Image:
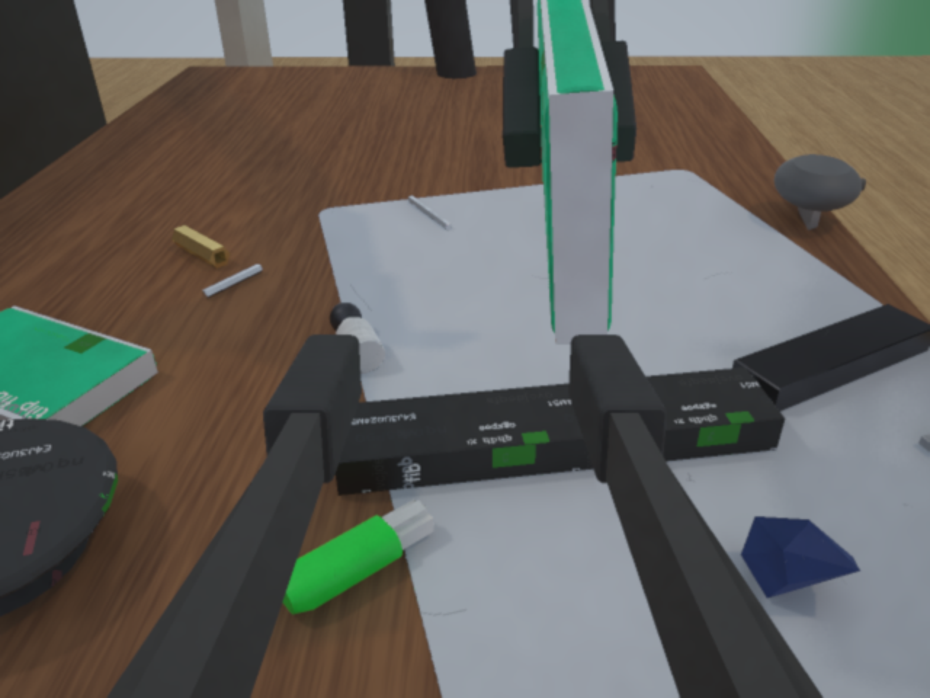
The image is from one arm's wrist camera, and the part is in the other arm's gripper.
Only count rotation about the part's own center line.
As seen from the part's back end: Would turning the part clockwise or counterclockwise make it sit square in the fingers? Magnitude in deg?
0°

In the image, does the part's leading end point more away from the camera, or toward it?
Toward
